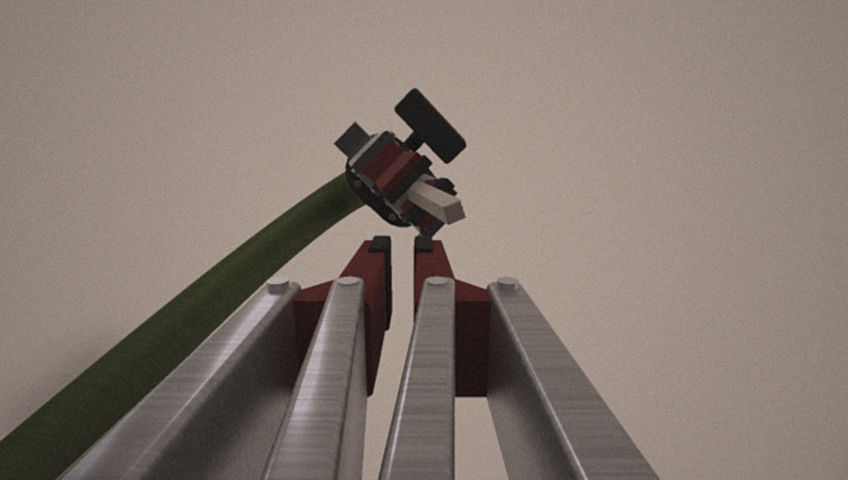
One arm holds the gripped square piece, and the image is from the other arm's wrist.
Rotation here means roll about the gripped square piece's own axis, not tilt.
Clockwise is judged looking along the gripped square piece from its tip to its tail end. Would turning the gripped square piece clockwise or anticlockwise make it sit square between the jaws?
anticlockwise

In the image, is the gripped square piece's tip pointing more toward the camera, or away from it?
toward
